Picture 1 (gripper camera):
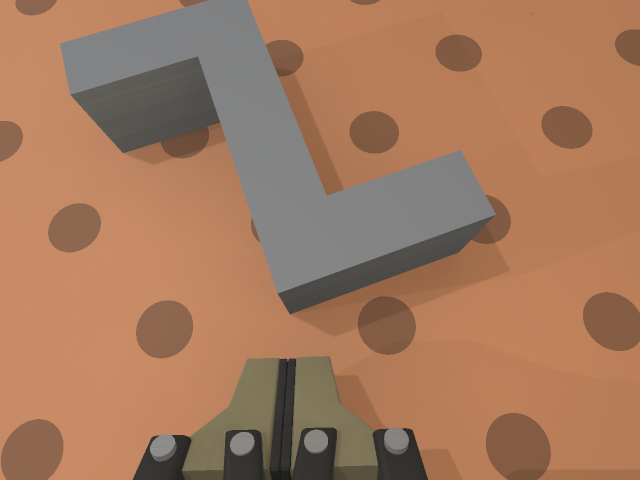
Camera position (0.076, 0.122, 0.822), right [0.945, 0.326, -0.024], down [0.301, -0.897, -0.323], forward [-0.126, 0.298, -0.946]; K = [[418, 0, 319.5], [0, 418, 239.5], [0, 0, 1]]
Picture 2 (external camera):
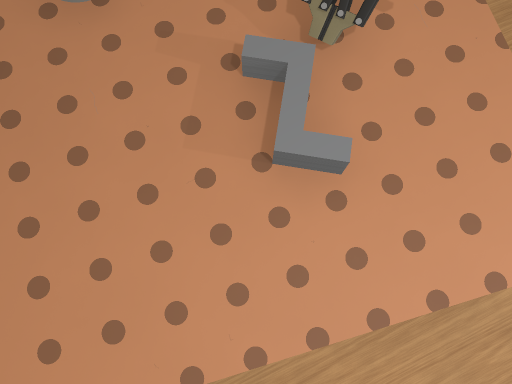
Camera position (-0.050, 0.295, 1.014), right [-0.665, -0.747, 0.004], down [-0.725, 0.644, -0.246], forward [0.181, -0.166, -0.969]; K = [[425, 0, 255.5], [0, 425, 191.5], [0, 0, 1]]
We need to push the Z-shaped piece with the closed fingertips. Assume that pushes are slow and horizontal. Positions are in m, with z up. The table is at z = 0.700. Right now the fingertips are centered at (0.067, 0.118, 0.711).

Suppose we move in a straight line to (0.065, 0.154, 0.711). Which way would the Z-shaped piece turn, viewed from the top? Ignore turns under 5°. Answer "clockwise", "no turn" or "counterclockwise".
counterclockwise
